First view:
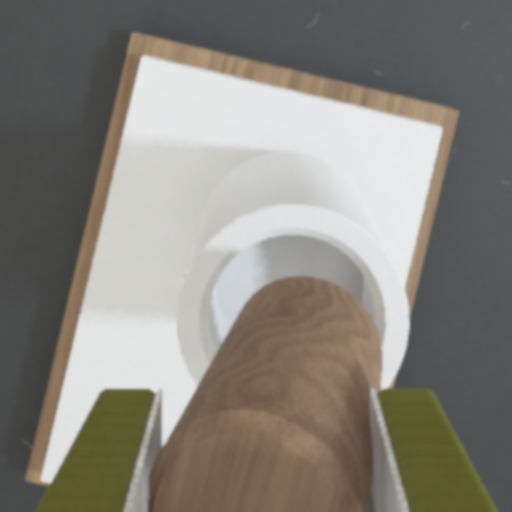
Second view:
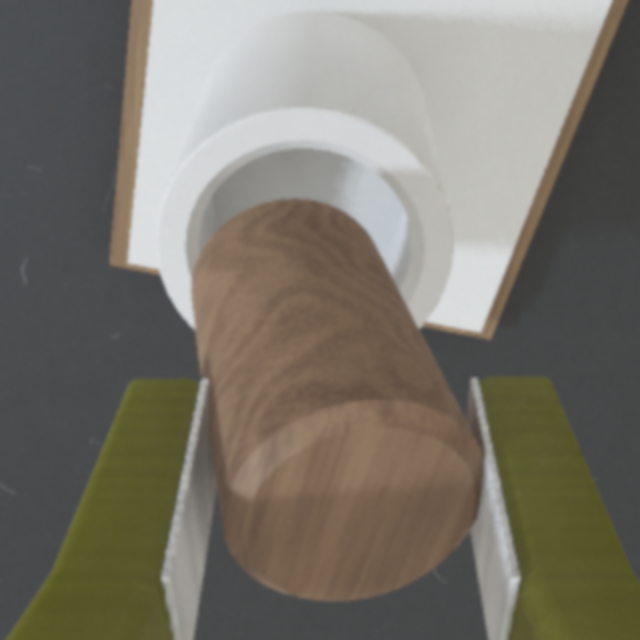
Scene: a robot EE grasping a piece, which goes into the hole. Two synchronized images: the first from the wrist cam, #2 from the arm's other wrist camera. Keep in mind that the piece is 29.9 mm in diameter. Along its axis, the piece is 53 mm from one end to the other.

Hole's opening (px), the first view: [292, 321]
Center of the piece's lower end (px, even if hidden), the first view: [307, 347]
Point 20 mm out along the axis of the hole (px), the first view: [296, 367]
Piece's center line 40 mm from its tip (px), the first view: [267, 473]
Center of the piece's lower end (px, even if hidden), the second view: [286, 283]
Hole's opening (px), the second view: [304, 256]
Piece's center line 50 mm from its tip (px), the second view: [356, 504]
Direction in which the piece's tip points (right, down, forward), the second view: [-0.18, -0.59, 0.78]
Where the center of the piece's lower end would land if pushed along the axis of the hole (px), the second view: [289, 251]
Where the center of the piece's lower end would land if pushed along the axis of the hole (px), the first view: [304, 325]
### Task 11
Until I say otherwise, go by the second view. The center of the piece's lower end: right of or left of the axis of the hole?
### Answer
Left
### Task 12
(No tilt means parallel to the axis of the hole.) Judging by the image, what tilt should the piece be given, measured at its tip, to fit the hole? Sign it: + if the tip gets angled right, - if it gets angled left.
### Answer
11°
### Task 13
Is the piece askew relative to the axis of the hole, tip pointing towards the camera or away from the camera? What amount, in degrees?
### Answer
Away, 1 degree
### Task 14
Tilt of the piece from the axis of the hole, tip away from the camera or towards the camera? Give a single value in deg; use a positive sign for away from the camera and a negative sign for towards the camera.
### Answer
1
